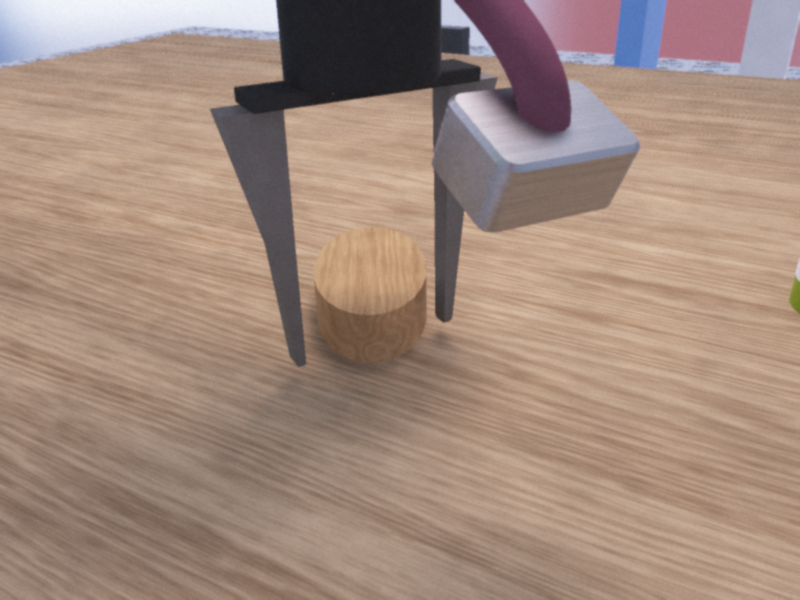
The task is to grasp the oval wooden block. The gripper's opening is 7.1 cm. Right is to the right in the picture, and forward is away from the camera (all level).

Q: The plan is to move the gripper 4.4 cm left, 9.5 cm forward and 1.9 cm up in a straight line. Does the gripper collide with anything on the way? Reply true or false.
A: true
